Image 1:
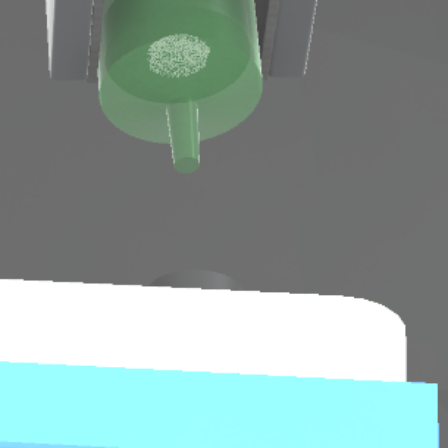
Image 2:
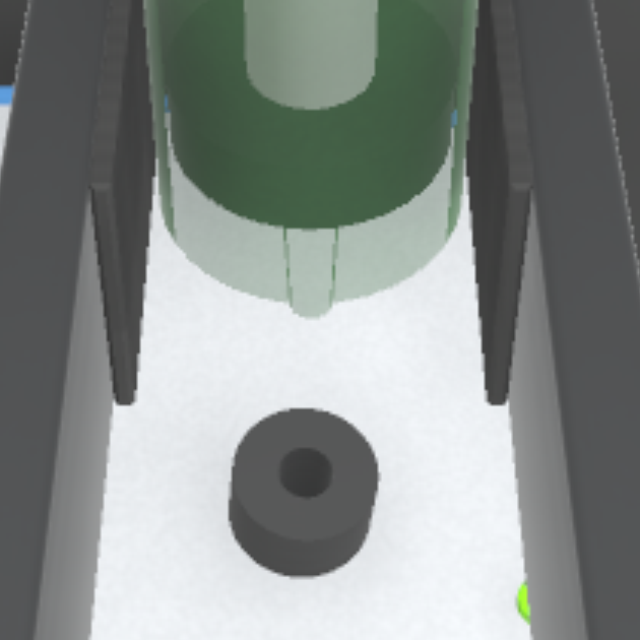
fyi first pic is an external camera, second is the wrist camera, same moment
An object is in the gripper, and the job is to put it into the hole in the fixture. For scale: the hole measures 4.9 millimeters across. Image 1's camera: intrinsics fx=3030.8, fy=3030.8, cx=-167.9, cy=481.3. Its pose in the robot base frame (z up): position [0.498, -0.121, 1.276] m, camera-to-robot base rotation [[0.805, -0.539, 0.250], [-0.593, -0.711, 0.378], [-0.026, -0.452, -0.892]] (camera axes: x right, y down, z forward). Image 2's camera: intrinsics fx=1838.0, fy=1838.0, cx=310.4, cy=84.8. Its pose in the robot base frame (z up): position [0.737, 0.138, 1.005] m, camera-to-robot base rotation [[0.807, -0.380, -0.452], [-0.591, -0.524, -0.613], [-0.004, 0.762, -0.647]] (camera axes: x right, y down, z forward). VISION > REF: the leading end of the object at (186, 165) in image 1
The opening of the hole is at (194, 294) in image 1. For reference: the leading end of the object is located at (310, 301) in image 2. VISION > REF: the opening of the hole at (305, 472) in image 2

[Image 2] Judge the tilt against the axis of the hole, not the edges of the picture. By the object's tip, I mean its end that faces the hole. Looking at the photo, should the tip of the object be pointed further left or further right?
It should be pointed further left.

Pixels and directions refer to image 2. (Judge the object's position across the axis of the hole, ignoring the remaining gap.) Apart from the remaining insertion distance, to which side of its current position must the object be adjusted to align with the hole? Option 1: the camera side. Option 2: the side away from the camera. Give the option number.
1

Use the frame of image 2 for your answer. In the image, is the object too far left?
Yes

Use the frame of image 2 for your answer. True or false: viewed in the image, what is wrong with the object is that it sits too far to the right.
False

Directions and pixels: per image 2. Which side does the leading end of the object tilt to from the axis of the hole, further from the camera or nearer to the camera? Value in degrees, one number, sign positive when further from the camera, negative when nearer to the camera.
-6

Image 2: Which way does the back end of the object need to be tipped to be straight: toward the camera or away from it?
The back end needs to be tipped toward the camera.
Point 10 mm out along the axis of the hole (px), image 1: (196, 230)
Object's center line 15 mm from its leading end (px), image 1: (179, 81)
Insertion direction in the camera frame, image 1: [-0.07, 0.89, -0.45]
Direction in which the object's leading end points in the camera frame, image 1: [0.00, 0.84, -0.55]
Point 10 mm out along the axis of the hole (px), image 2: (314, 414)
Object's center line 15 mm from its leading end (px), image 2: (310, 171)
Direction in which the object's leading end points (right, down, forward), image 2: [0.00, 0.73, 0.68]
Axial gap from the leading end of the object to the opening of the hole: 22.4 mm
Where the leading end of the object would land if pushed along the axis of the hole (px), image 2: (291, 440)
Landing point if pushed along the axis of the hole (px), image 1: (183, 306)
